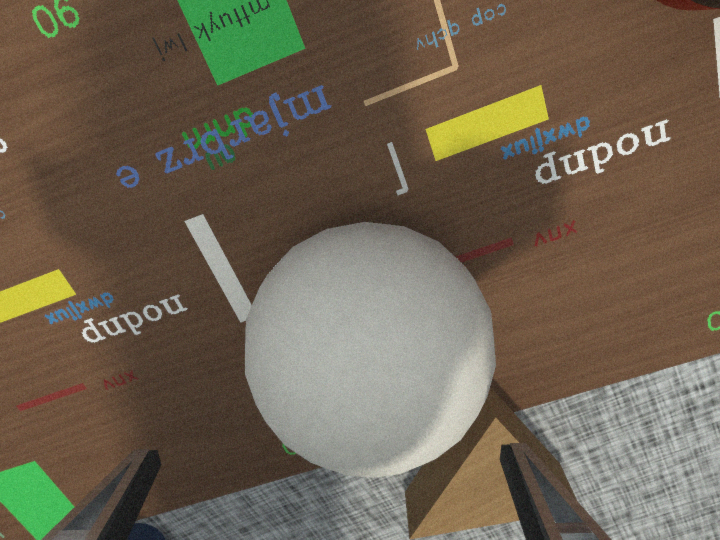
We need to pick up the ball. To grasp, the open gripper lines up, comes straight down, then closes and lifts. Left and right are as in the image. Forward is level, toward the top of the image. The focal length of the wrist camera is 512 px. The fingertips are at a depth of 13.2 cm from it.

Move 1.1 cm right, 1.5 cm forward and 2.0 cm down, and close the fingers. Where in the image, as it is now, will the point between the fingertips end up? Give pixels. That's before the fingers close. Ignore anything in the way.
(371, 362)

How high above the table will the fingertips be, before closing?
4.5 cm

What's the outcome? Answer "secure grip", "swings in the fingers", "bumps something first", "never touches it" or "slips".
secure grip
